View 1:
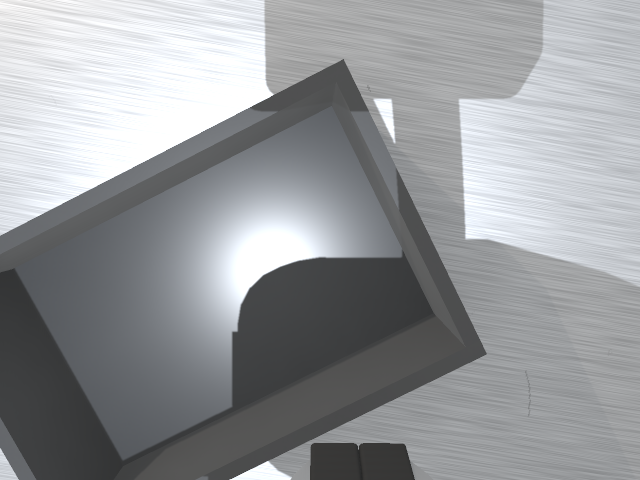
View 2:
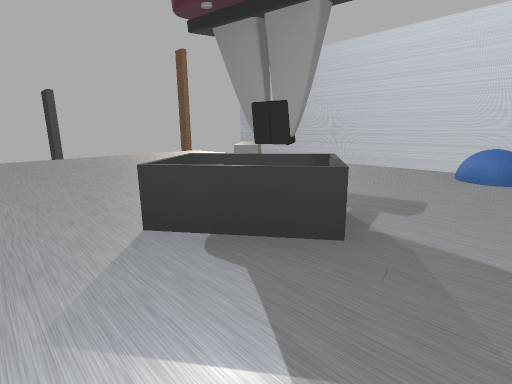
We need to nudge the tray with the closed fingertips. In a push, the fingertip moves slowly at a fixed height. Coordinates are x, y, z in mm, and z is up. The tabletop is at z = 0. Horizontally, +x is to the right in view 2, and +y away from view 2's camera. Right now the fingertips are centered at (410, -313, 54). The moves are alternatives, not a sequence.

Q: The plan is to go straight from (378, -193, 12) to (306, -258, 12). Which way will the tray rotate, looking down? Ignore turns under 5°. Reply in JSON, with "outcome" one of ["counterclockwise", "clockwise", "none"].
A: {"outcome": "counterclockwise"}

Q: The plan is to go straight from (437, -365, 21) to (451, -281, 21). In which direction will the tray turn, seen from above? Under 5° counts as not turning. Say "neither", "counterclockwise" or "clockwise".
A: counterclockwise

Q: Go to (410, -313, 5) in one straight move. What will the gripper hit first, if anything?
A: The tray
